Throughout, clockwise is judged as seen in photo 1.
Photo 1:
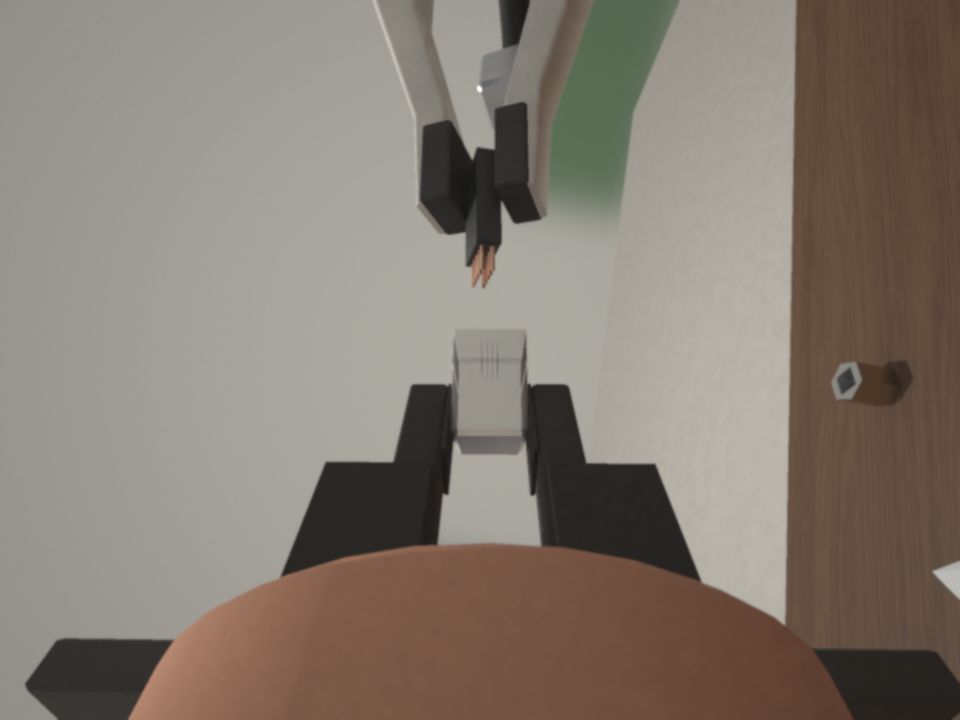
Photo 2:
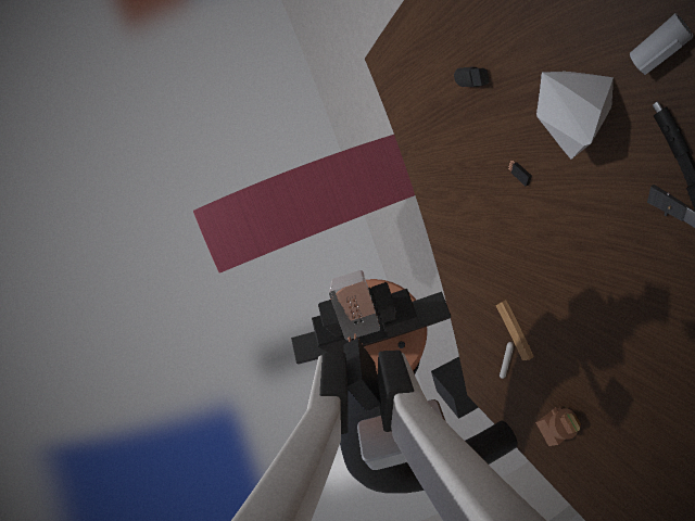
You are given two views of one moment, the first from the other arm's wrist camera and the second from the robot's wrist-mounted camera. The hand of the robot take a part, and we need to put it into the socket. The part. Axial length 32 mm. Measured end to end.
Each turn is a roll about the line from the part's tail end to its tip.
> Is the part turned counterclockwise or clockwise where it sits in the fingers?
clockwise

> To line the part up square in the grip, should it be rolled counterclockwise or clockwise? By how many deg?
31° counterclockwise
